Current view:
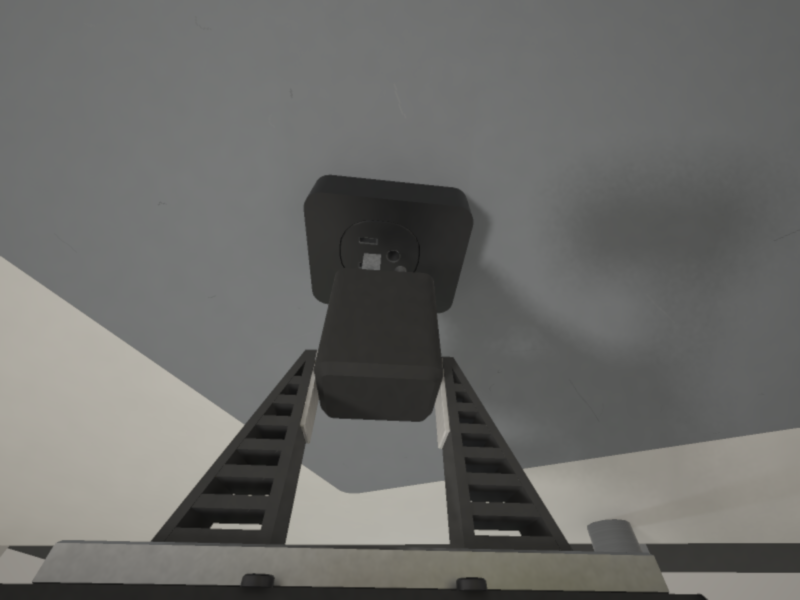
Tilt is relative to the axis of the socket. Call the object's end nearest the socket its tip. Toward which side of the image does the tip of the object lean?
Left
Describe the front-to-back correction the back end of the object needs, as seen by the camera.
Leaning toward the camera
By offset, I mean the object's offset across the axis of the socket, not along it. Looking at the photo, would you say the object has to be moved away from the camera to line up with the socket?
Yes
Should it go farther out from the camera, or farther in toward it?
Farther out from the camera, 2.7 mm.
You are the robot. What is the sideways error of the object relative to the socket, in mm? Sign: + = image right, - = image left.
+3.0 mm
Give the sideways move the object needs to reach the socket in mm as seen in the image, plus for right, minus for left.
-3.0 mm
